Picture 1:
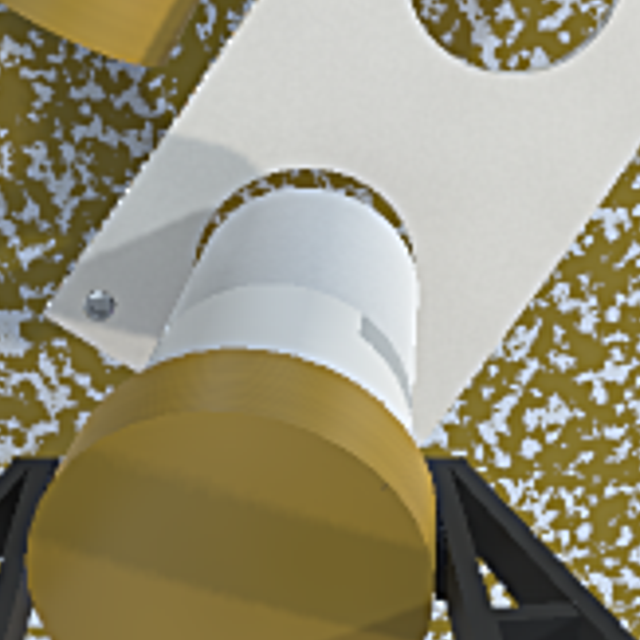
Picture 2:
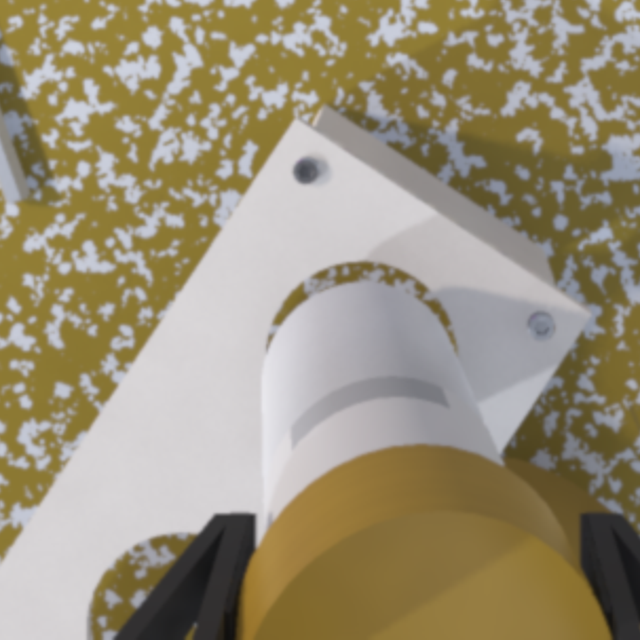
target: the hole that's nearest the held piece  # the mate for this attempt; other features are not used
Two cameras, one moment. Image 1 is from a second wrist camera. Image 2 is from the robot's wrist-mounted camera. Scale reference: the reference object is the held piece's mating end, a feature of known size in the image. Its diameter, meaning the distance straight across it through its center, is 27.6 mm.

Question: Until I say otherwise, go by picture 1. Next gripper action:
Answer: Swing the held piece's back end 8 degrees right, pivoting on its tip. Then slide it straight in.
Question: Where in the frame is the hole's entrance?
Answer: (304, 272)
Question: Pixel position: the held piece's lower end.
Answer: (307, 289)
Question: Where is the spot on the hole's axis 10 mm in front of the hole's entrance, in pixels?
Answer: (308, 299)
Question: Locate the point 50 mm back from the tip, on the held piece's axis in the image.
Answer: (258, 474)
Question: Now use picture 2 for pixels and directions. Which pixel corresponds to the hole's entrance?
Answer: (361, 357)
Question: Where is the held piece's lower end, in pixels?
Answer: (359, 376)
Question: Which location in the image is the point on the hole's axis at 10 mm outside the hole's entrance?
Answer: (358, 385)
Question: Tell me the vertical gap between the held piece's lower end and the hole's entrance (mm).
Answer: 7 mm
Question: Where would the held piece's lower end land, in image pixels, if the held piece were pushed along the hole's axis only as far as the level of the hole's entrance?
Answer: (361, 358)
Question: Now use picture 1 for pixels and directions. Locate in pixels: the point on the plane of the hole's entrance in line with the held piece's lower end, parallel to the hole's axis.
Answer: (304, 271)
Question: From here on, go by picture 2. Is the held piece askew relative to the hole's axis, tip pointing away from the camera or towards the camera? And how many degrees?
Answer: Away, 1 degree
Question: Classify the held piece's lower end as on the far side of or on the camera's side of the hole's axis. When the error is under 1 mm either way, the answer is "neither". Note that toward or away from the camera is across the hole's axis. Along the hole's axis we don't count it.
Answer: neither
